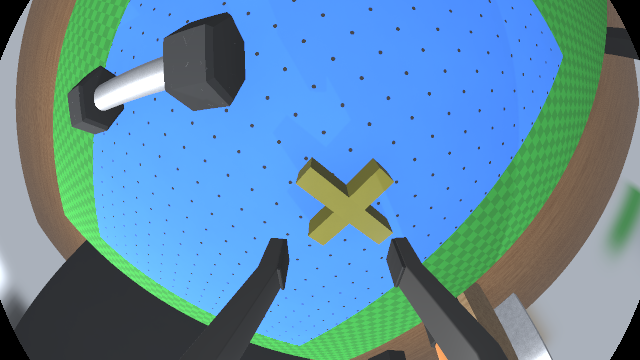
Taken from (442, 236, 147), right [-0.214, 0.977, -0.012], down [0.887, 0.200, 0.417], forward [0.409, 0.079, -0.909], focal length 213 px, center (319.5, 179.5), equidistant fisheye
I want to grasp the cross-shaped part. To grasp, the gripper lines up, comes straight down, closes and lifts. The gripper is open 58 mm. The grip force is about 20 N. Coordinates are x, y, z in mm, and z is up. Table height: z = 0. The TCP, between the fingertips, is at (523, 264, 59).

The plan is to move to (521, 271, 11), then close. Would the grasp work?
Yes

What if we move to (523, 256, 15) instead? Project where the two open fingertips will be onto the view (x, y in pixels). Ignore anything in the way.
(285, 207) and (364, 207)

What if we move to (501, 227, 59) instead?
(225, 205) and (336, 207)

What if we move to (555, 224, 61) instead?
(223, 271) and (309, 279)

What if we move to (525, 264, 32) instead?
(293, 224) and (377, 224)
